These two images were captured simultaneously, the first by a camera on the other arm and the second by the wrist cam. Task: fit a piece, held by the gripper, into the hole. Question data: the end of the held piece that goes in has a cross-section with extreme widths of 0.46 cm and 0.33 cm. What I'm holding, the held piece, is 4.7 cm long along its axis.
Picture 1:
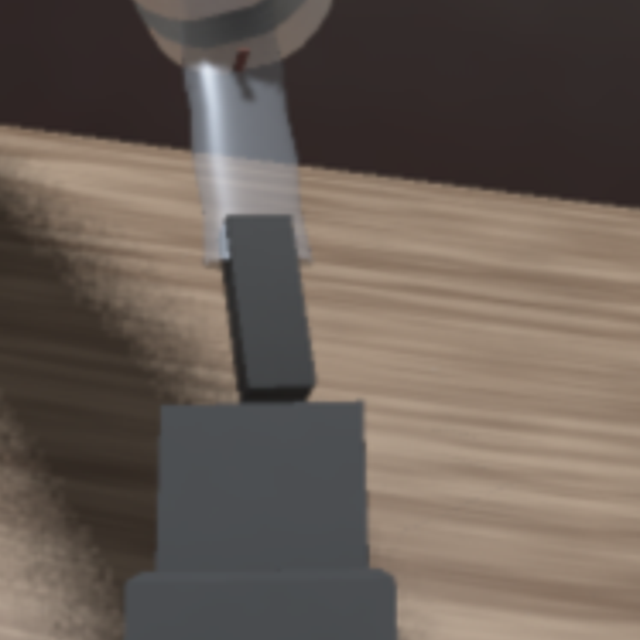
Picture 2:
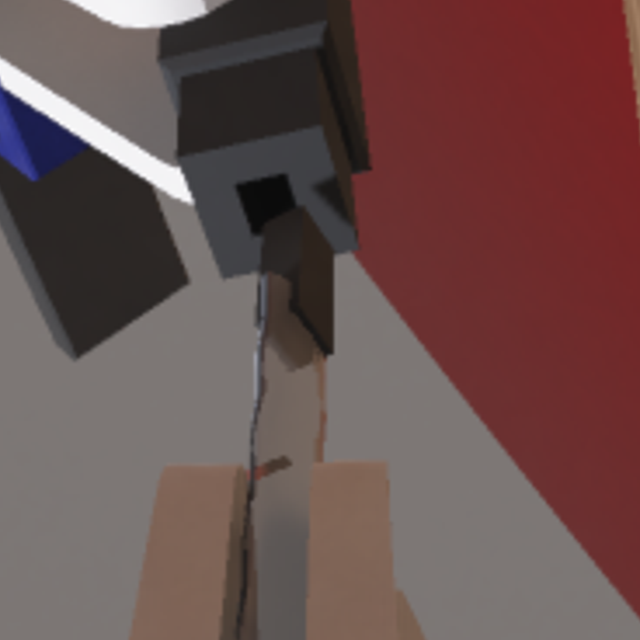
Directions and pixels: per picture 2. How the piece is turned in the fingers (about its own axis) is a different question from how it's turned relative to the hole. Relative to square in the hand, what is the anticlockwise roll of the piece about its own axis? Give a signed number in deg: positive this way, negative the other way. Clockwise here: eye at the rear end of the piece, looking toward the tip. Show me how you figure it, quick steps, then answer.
Across its tip, its midline runs from (279, 244) to (319, 226)
Square in the fingers, that would run from (276, 236) to (322, 235)
So it's rolled about 27° anticlockwise
Answer: 27

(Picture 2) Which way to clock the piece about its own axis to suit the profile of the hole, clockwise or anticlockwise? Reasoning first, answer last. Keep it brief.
Across its tip, its midline runs from (279, 244) to (319, 226)
Matched to the hole, that would run from (277, 240) to (321, 231)
So it's rolled about 16° anticlockwise
Answer: clockwise

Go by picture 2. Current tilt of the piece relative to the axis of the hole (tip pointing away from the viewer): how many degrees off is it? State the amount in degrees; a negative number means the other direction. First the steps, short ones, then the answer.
Tip at (299, 235)
30 mm back along its center line: (285, 512)
If it were straight, that would be at (319, 551)
The difference has a component of 37.3 px toward the viewer
At about 10.86 px/mm, that's 37.3 / 10.86 = 3.4 mm
Its rear end leans asin(3.4 / 30) = 7° that way, so its tip points away from the viewer
Answer: 7

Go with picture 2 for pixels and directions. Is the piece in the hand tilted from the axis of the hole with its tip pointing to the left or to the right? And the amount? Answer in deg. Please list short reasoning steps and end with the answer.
Tip at (299, 235)
30 mm back along its center line: (285, 512)
If it were straight, that would be at (319, 551)
The difference has a component of 31.3 px to the left
At about 17.27 px/mm, that's 31.3 / 17.27 = 1.8 mm
Its rear end leans asin(1.8 / 30) = 3° that way, so its tip points to the right
Answer: right, 3 degrees
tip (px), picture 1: (278, 396)
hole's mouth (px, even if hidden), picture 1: (268, 437)
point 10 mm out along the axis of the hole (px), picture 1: (268, 298)
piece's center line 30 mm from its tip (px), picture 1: (228, 27)
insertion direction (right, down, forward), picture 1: [0.03, 0.83, -0.56]
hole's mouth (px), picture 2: (269, 205)
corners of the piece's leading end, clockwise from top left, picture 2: (263, 221), (303, 203), (334, 249), (295, 267)
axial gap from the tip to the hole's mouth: 3.7 mm
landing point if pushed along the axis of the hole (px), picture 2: (297, 204)
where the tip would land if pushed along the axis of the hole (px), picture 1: (278, 448)

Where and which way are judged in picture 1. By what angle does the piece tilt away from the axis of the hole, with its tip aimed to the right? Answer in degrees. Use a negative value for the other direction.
7
